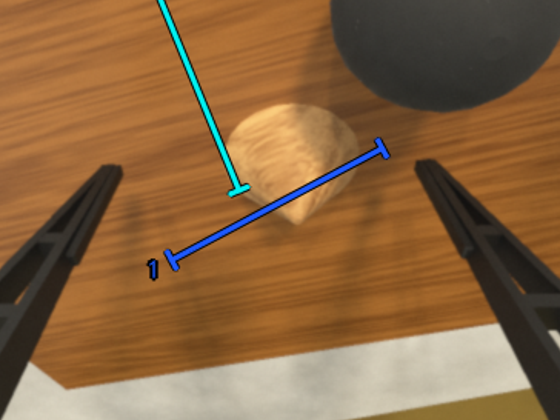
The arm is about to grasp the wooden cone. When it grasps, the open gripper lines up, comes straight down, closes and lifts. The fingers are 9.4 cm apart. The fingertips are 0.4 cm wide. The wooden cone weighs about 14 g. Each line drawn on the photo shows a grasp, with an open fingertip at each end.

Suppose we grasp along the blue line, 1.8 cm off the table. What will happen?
It slips out of the fingers as they lift.
